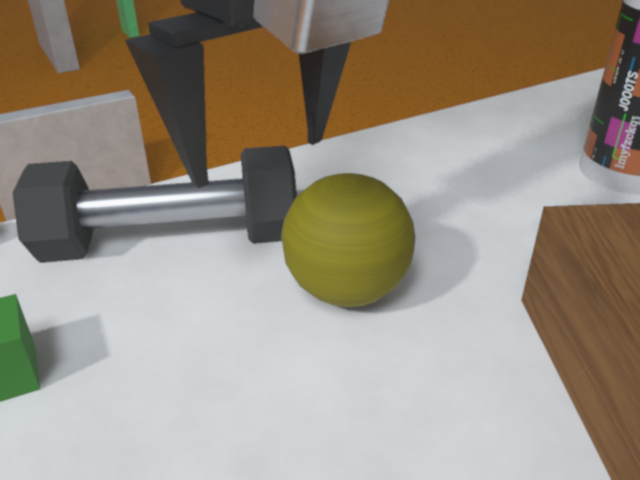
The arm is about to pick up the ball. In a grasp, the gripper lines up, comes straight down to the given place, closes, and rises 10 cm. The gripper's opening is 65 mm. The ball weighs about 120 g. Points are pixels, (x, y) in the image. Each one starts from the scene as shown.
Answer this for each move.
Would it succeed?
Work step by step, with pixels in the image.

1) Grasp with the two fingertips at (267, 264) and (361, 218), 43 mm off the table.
Way in: a finger hits the ball at (365, 176).
Answer: No.

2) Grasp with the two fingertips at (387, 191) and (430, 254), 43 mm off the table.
Way in: clear.
The fingers overlap it by 10 mm from their tips.
They meet a corner or a slope.
That's too steep for friction to hold.
Answer: No.
